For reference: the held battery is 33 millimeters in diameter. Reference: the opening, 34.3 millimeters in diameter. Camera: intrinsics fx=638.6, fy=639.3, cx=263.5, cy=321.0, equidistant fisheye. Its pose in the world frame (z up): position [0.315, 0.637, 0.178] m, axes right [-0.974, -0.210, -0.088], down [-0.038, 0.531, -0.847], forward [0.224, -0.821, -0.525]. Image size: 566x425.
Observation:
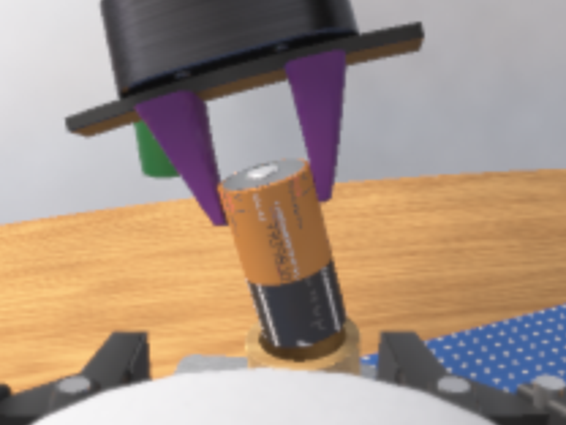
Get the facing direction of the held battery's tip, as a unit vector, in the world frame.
[-0.19, 0.03, -0.98]
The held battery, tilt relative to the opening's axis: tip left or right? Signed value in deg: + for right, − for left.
+10
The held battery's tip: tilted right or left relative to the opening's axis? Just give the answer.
Right
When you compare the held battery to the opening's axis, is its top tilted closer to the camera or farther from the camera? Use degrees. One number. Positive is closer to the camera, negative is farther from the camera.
-4
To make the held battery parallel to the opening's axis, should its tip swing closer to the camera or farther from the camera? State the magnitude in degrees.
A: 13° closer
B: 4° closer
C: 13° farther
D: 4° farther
D
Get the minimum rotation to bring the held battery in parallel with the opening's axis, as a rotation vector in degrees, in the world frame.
[-2, -11, 0]
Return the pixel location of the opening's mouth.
(302, 336)
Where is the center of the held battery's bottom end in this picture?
(305, 324)
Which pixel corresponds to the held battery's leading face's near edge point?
(305, 346)
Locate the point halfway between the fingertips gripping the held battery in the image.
(273, 213)
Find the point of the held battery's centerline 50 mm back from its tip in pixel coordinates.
(271, 203)
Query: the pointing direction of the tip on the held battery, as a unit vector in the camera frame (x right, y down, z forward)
[0.26, 0.85, 0.45]
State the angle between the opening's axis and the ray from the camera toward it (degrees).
57°
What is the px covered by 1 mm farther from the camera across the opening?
1.4
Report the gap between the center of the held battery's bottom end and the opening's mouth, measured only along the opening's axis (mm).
5.0 mm
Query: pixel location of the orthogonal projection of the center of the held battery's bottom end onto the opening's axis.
(301, 325)
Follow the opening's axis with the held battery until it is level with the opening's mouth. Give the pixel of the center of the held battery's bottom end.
(305, 335)
